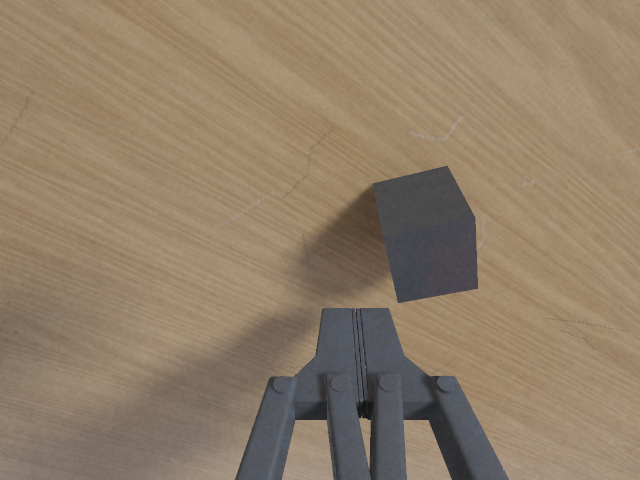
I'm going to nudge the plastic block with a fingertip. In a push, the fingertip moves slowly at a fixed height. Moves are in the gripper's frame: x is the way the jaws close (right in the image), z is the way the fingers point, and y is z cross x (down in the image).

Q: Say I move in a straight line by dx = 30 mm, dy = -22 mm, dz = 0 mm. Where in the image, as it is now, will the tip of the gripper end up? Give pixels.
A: [460, 267]

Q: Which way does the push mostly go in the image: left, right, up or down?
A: right

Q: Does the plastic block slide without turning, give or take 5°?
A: No.

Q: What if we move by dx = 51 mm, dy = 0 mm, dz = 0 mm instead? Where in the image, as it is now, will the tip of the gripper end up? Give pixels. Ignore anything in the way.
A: [509, 317]
